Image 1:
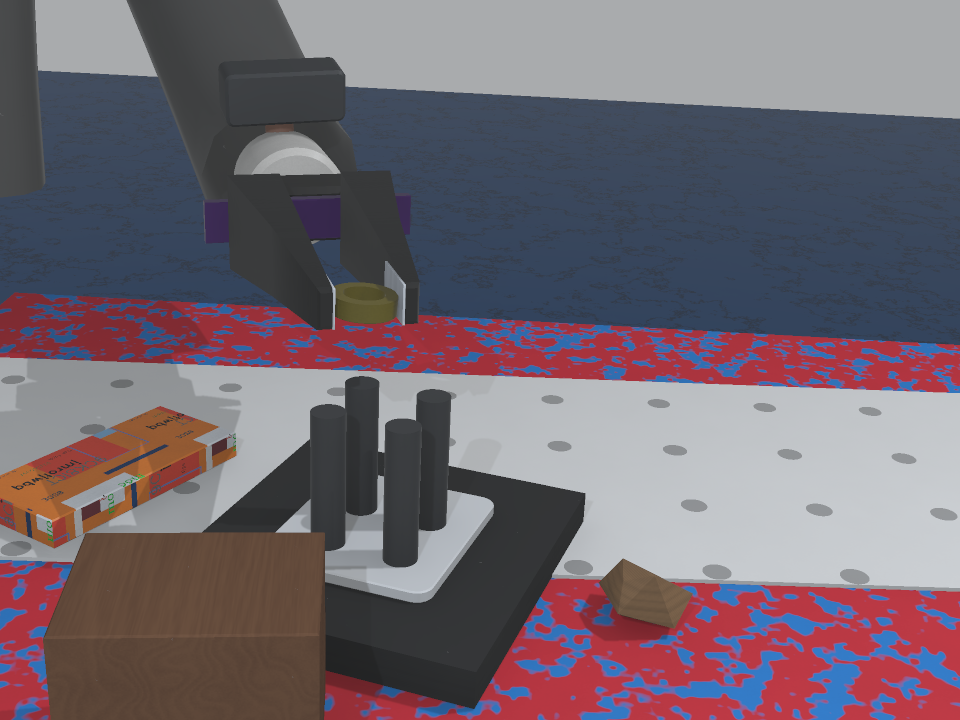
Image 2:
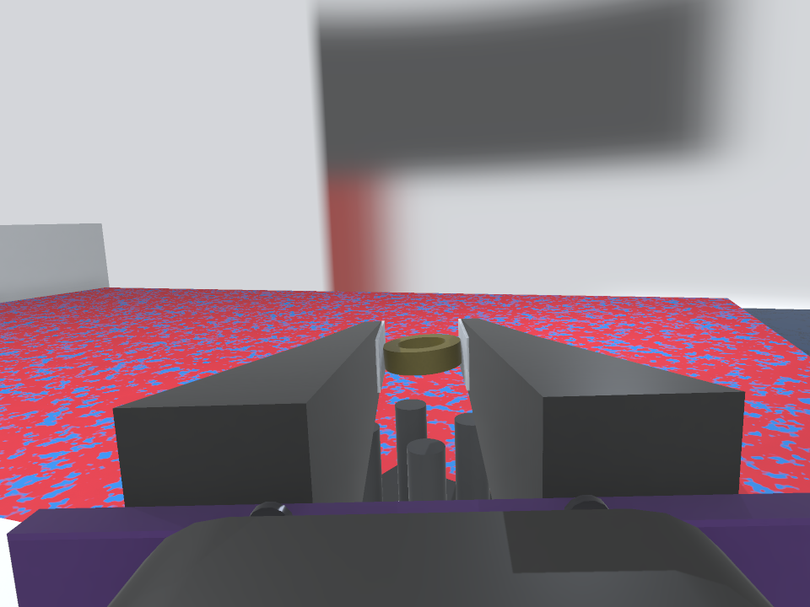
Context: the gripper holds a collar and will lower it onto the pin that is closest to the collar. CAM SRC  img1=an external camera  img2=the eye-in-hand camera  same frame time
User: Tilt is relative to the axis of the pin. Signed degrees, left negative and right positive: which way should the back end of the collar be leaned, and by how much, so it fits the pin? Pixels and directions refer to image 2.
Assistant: +4°
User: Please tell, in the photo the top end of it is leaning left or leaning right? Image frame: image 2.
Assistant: left
